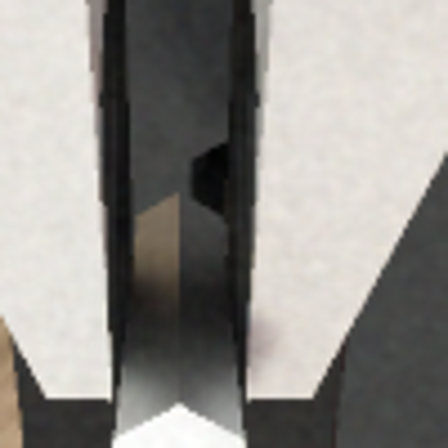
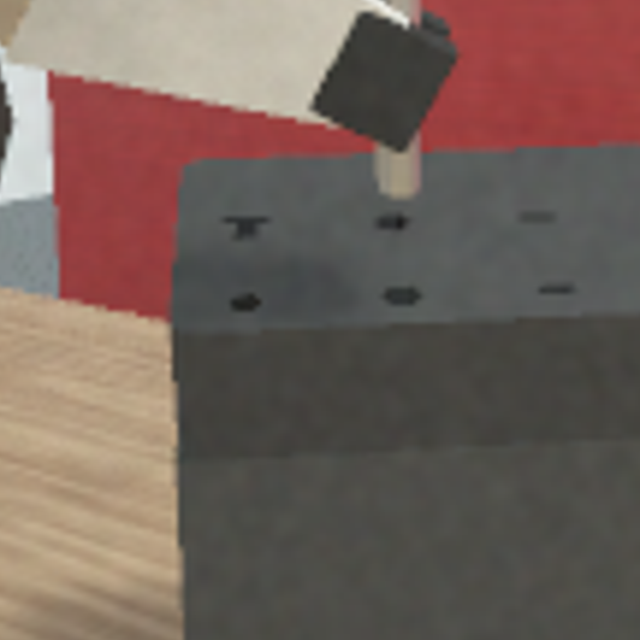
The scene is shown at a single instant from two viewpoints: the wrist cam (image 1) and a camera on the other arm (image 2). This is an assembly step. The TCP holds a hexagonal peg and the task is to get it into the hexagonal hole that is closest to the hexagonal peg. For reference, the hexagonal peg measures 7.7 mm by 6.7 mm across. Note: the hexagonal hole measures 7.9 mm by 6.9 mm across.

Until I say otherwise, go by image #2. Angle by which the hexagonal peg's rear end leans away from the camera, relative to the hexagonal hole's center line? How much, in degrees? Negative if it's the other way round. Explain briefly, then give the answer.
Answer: If it were straight, the hexagonal peg would be seen about 62° from end-on
It's seen about 68° from end-on
Its rear end leans 68 - 62 = 6° further from the camera, so its tip points nearer to the camera
Answer: +6
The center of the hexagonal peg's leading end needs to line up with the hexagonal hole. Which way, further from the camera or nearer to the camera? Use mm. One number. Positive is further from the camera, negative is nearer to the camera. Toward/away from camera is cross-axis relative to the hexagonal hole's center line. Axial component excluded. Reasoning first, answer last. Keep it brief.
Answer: Image #2: tip at [399, 188], hexagonal hole at [402, 296]
Image #1: tip at [179, 238], hexagonal hole at [225, 182]
Let g be the gap along the axis, d the offset away from image #2's camera, and s the offset to the right in image #2
s ≈ -0.4 mm
In image #2 it looks 19.1 mm out along the axis: 0.86 g + 0.51 d = 19.1
In image #1 it looks -2.2 mm across the axis (right is positive): 0.98 d + 0.21 s = -2.2
Solving: g = 23.5 mm, d = -2.2 mm
Answer: +2.2
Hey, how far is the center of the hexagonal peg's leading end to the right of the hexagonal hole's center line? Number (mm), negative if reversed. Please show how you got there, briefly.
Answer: Tip at [399, 188], hexagonal hole at [402, 296]
Gap along the axis ≈ 23.6 mm
Pushed straight in, it lands at [400, 302]
Its miss has a component of 2.3 px to the left
Scale that way ≈ 5.47 px/mm
Offset = 2.3 / 5.47 = 0.4 mm
Answer: -0.4
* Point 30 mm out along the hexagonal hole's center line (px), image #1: [199, 268]
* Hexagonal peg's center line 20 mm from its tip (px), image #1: [179, 315]
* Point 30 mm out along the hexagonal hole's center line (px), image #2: [401, 150]
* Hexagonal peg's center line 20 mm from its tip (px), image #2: [398, 82]
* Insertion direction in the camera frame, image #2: [-0.01, 0.89, 0.45]
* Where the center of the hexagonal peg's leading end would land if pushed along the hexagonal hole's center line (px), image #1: [202, 175]
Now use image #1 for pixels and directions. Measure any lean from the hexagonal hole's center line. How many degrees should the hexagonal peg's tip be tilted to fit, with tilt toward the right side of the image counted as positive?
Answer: 5°
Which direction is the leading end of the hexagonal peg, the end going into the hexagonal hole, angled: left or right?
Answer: left
